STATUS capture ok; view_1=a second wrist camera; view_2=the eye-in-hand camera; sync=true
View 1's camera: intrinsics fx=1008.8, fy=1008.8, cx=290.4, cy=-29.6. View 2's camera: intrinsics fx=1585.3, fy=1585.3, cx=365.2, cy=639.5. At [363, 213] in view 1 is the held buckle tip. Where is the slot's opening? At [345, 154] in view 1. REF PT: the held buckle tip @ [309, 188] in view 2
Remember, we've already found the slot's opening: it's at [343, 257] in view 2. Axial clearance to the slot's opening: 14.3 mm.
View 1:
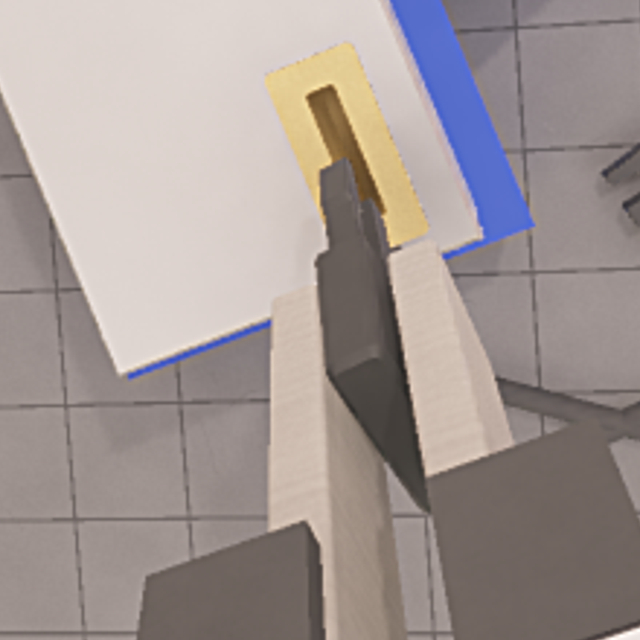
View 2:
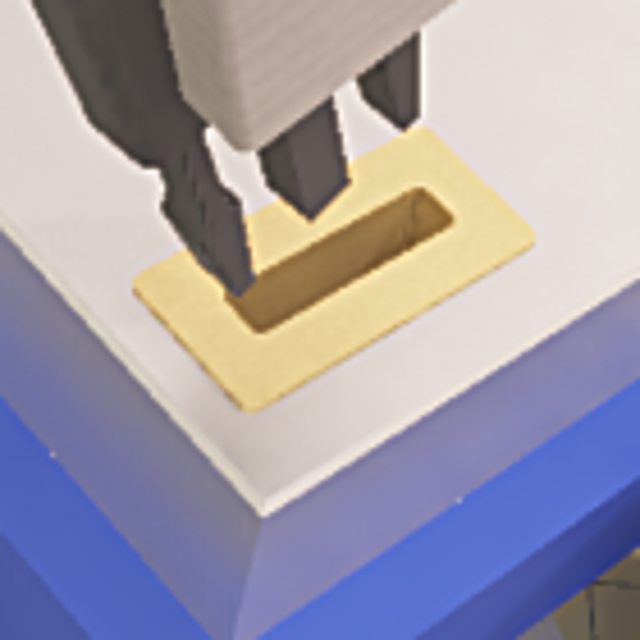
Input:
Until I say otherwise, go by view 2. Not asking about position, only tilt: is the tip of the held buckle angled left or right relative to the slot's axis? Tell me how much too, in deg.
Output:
right, 13 degrees
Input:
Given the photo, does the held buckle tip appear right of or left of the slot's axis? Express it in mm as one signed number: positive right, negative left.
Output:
-4.4
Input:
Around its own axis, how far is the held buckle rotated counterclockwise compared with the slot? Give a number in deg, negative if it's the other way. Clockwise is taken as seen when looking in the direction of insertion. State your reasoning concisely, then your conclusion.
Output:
Across its tip, its midline runs from [215, 281] to [401, 97]
Matched to the slot, that would run from [207, 272] to [410, 104]
So it's rolled about 5° counterclockwise
Answer: 5
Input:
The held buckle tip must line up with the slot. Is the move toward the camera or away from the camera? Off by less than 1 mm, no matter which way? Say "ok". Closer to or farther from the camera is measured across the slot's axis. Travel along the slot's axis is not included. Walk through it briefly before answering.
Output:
View 2: tip at [309, 188], slot at [343, 257]
View 1: tip at [363, 213], slot at [345, 154]
Let g be the gap along the axis, d the offset away from view 2's camera, and s the offset to the right in view 2
s ≈ -4.4 mm
In view 2 it looks 4.7 mm out along the axis: 0.67 g + 0.74 d + 0.02 s = 4.7
In view 1 it looks 5.0 mm across the axis (right is positive): -0.96 d + 0.27 s = 5.0
Solving: g = 14.3 mm, d = -6.4 mm
Answer: away
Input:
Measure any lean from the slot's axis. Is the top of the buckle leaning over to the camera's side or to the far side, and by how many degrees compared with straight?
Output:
To the camera's side, 17 degrees.
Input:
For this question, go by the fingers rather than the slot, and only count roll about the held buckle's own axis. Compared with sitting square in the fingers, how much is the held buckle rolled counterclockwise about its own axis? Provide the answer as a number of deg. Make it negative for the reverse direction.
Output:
5
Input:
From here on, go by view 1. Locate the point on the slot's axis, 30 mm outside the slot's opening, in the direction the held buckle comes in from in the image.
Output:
[336, 196]
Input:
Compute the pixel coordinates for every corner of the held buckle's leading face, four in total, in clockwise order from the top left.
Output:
[317, 170], [345, 156], [407, 254], [379, 267]
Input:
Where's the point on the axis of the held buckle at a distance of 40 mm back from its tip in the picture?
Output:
[396, 394]
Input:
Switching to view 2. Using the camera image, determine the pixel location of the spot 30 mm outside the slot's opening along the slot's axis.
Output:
[409, 1]
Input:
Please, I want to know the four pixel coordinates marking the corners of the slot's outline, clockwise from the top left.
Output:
[218, 294], [420, 183], [460, 222], [258, 337]
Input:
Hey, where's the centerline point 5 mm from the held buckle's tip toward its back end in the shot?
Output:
[301, 156]
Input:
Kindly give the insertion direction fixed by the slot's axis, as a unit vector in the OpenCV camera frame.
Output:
[-0.19, 0.46, 0.87]
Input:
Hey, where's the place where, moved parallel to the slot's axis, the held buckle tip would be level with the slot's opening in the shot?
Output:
[285, 296]
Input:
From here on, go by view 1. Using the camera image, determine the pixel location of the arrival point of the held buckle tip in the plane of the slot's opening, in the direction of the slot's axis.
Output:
[365, 192]
